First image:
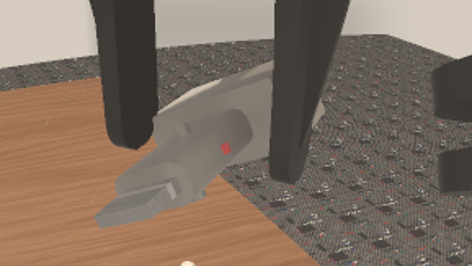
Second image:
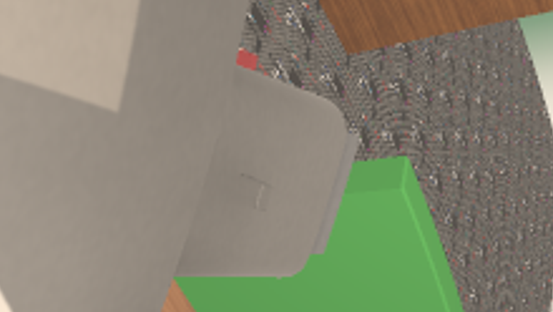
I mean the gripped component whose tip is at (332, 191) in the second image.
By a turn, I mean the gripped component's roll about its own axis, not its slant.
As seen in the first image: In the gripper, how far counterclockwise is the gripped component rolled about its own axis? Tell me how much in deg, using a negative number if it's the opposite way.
26
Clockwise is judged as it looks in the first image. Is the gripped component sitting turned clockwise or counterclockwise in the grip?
Counterclockwise
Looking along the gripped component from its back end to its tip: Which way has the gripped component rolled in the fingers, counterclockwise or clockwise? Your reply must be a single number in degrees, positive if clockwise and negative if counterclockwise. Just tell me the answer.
26
